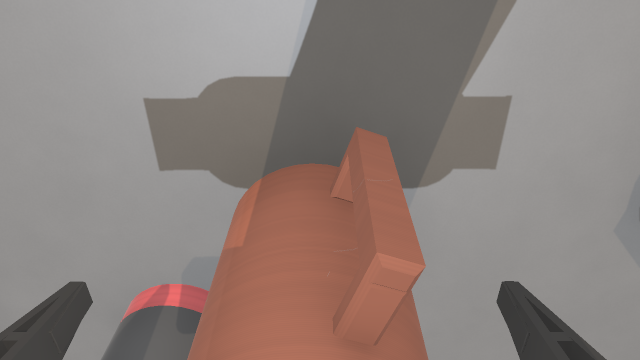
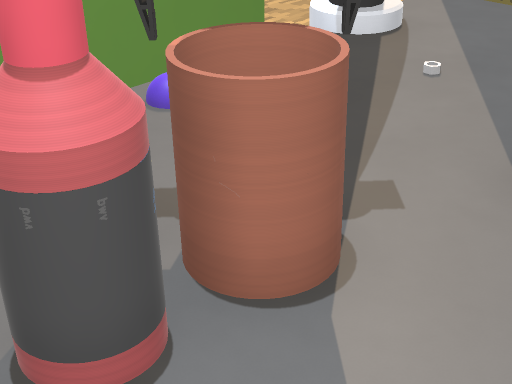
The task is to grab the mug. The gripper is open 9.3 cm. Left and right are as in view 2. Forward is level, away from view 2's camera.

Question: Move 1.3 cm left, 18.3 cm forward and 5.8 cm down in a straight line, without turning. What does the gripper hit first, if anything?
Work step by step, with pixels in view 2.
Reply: Path of the gripper's tip: [249, 35] to [236, 38]
Height above the table: 9.2 cm to 3.5 cm
Nothing is in the way.
Answer: Nothing
